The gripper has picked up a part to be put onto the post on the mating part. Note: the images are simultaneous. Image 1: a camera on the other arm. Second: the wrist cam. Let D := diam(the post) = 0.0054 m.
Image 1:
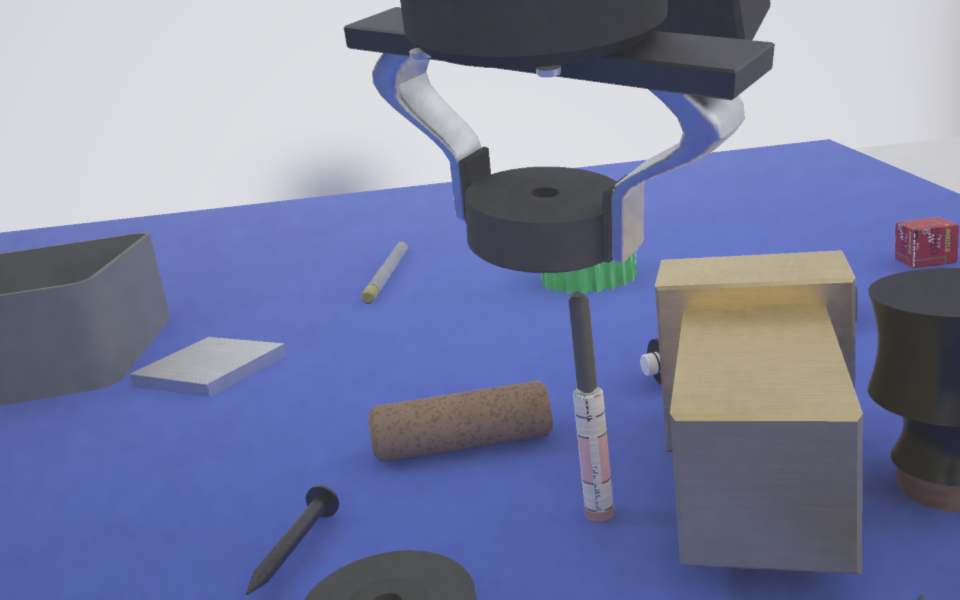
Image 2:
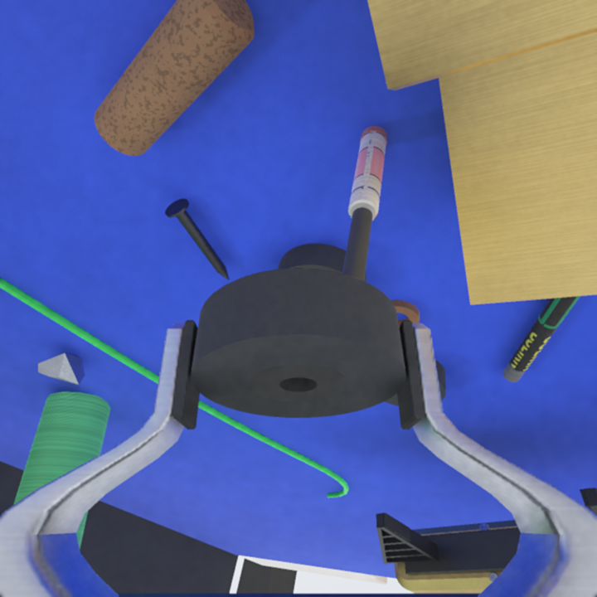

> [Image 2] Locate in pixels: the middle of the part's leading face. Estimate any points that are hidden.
(298, 324)
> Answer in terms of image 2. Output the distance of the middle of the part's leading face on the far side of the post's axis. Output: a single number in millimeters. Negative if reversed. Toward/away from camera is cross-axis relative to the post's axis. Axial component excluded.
-1.2
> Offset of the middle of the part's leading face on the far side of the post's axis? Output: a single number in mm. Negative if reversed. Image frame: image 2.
-1.2
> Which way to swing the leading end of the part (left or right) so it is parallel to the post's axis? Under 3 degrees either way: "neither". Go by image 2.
right
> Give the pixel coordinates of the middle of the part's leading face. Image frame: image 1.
(544, 240)
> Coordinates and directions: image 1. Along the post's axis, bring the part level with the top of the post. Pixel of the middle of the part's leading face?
(550, 290)
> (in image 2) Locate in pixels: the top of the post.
(351, 288)
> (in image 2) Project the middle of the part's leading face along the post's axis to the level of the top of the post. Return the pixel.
(309, 276)
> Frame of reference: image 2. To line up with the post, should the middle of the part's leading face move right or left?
right
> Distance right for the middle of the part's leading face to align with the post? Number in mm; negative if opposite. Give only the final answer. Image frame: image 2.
+9.9
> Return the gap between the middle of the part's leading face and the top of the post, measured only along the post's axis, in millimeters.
13.7 mm
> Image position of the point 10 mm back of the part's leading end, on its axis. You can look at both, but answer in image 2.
(298, 368)
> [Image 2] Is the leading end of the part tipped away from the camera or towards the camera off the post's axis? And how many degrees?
towards, 5 degrees
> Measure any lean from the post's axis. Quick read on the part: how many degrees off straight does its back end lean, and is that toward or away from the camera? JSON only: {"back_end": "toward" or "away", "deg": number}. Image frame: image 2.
{"back_end": "away", "deg": 5}
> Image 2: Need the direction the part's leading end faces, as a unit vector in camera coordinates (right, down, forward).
[0.00, -0.84, 0.55]
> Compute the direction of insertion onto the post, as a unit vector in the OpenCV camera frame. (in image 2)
[0.19, -0.77, 0.61]
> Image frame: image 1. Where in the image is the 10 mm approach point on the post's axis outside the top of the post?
(574, 257)
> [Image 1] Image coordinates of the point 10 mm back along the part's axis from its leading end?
(544, 204)
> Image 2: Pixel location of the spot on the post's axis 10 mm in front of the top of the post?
(346, 322)
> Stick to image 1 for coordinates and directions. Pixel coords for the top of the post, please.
(578, 295)
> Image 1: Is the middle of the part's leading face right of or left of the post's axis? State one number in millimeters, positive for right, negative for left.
-7.2
